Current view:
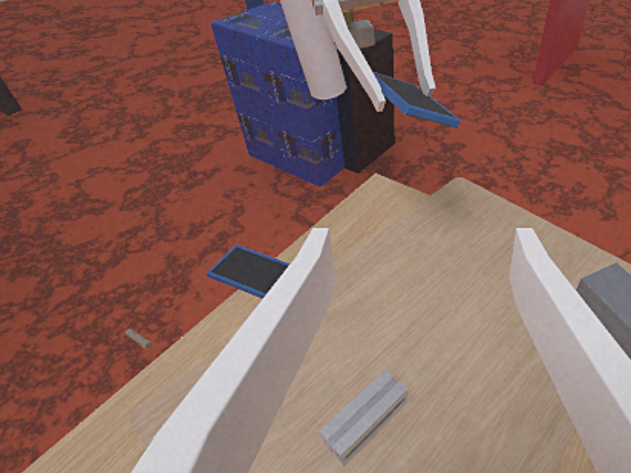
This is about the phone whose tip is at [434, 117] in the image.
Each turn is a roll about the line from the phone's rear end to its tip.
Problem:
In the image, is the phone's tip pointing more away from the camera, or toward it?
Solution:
Toward

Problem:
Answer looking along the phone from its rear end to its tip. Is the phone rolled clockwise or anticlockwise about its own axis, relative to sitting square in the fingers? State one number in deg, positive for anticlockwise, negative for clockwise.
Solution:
28

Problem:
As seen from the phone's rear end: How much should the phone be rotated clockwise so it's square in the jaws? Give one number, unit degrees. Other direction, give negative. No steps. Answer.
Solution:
28
